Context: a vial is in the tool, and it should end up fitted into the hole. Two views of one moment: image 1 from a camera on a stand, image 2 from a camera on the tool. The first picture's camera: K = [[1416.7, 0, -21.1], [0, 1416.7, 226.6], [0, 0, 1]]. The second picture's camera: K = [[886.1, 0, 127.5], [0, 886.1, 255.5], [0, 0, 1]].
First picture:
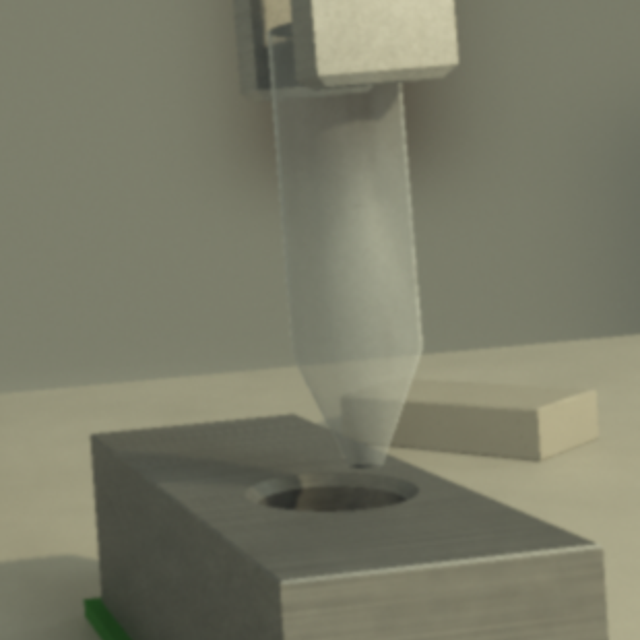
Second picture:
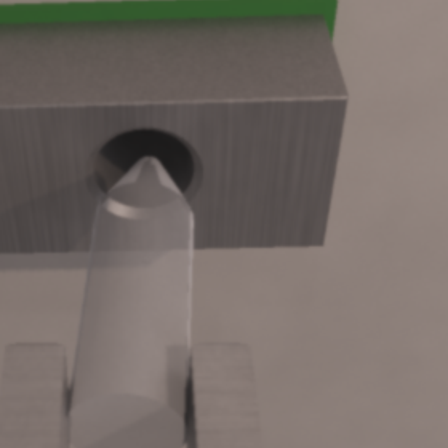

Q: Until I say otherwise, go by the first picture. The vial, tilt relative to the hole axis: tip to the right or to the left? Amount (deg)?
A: 1° right
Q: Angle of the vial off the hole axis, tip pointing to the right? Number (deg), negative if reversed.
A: 1
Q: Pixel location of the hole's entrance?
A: [330, 491]
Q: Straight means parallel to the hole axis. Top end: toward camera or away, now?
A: away
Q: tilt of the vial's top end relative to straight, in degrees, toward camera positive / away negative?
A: -4°
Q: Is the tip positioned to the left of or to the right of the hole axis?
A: right
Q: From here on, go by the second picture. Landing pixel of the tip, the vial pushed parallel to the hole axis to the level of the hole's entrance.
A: [148, 155]
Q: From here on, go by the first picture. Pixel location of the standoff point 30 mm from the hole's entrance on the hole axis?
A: [316, 277]
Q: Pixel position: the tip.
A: [365, 466]
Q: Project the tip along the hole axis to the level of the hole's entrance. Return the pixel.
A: [367, 488]
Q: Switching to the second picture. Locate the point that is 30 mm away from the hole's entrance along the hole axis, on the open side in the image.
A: [146, 283]
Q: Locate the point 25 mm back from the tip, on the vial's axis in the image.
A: [141, 254]
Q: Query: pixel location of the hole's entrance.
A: [144, 175]
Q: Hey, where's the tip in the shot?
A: [148, 165]
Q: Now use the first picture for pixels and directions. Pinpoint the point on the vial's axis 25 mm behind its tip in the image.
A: [351, 287]
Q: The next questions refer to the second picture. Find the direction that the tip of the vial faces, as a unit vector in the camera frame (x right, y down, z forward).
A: [0.07, -0.69, 0.72]
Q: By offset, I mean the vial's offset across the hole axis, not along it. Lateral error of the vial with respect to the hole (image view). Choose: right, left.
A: Right
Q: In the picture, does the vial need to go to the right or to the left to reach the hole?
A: It needs to go to the left.
